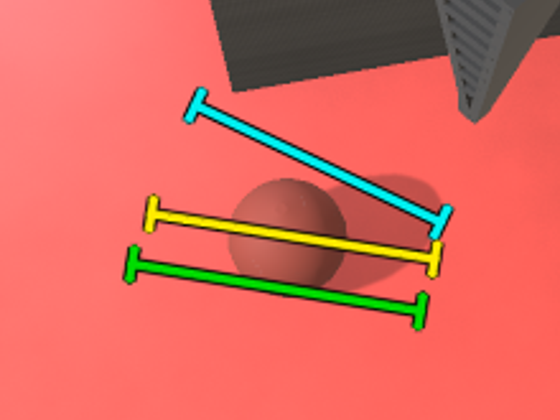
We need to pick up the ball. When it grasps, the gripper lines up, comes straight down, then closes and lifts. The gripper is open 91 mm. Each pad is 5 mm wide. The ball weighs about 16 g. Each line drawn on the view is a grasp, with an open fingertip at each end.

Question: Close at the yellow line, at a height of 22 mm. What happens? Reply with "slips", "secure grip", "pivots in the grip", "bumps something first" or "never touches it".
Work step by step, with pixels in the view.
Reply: Open fingertips: (151, 213) and (434, 259)
Way in: clear.
The fingers overlap it by 15 mm from their tips.
Width at the pads: 35 mm
Once gripped, the pads press on it about 10° from head-on.
Weight: about 16 g
Center of mass: (287, 237), 1 mm horizontally from the middle of where it's gripped
The pads can hold that.
Answer: secure grip
